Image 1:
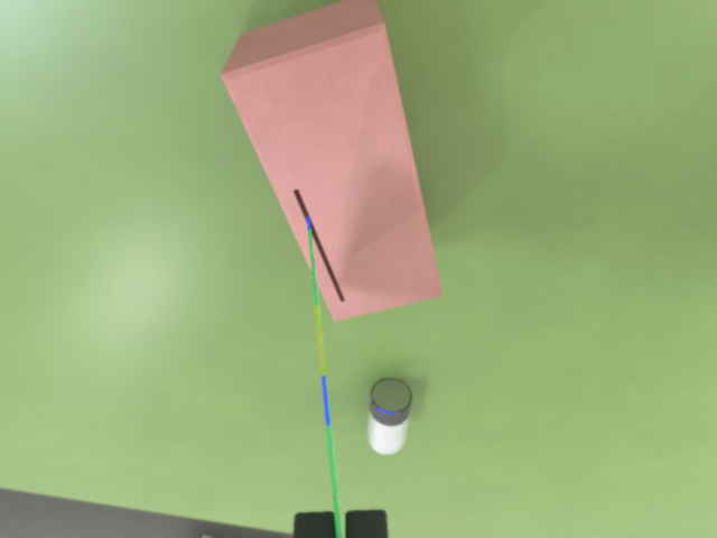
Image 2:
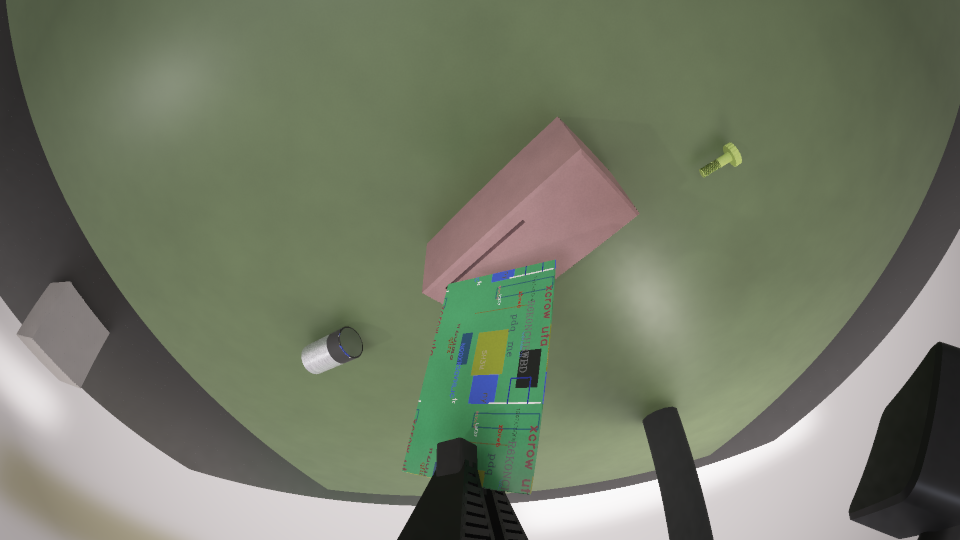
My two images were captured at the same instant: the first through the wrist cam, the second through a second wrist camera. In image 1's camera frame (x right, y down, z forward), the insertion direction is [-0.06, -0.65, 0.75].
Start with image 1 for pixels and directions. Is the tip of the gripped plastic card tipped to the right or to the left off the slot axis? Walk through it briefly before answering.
Tip at [313, 266]
50 mm back along its center line: [329, 422]
If it were straight, that would be at [311, 399]
The difference has a component of 18.6 px to the right
At about 3.87 px/mm, that's 18.6 / 3.87 = 4.8 mm
Its rear end leans asin(4.8 / 50) = 6° that way, so its tip points to the left
Answer: Left

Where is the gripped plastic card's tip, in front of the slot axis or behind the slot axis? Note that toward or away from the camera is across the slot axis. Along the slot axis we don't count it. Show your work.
Image 1: tip at [313, 266], slot at [321, 251]
Image 2: tip at [497, 273], slot at [482, 257]
Let g be the gap along the axis, d the offset away from image 1's camera, and s the offset to the right in image 1
s ≈ -2.7 mm
In image 1 it looks 5.0 mm out along the axis: 0.62 g + 0.78 d + 0.01 s = 5.0
In image 2 it looks 6.0 mm across the axis (right is positive): -0.9 d + 0.43 s = 6.0
Solving: g = 18.1 mm, d = -8.0 mm
Answer: In front

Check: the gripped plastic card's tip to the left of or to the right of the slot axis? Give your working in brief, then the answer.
Tip at [313, 266], slot at [321, 251]
Gap along the axis ≈ 17.9 mm
Pushed straight in, it lands at [314, 234]
Its miss has a component of 7.4 px to the left
Scale that way ≈ 2.76 px/mm
Offset = 7.4 / 2.76 = 2.7 mm
Answer: Left

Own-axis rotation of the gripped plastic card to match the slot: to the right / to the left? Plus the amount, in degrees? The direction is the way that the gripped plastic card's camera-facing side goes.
15° left

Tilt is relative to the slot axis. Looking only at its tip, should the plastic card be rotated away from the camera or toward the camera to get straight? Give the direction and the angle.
Away from the camera, 18°

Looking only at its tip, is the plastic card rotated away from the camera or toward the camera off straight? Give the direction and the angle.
Toward the camera, 18°

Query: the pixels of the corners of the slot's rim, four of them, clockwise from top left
[293, 191], [298, 190], [345, 300], [340, 301]

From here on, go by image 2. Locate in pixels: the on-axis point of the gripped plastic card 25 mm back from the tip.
[488, 325]

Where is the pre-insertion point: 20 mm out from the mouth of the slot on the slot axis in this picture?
[484, 287]

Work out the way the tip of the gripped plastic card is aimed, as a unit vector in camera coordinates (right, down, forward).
[0.17, -0.81, 0.56]

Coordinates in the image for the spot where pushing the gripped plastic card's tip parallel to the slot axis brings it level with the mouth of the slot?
[494, 246]

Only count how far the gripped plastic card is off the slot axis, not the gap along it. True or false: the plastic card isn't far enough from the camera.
True

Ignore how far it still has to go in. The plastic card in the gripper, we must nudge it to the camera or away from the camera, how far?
Away from the camera, 5.6 mm.
